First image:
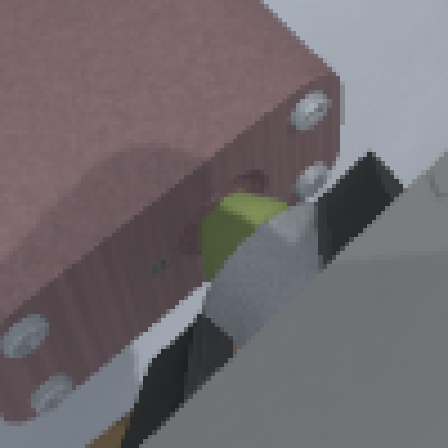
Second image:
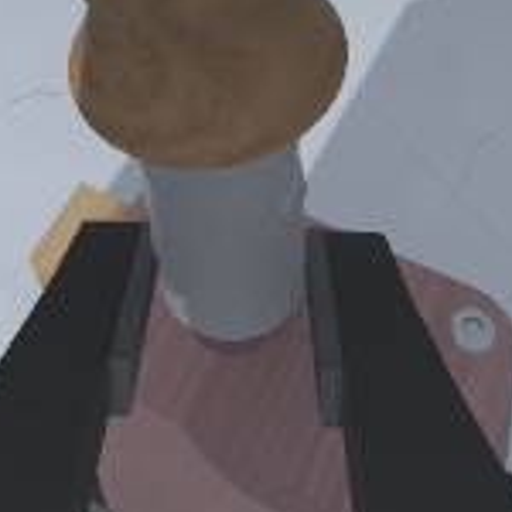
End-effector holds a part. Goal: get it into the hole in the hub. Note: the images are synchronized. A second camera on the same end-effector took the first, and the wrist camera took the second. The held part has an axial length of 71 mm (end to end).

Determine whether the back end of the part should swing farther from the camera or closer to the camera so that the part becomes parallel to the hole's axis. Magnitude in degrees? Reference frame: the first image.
farther, 0.1 deg
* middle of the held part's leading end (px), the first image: (222,214)
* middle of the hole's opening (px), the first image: (223,214)
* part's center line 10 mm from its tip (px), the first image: (279,278)
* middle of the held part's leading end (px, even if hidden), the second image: (237,302)
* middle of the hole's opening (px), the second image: (237,299)
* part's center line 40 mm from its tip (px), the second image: (208,63)
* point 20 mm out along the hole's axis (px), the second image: (224,191)
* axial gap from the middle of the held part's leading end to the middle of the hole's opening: 0.2 mm
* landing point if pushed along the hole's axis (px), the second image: (237,302)
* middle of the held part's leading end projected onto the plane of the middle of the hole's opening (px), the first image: (222,214)
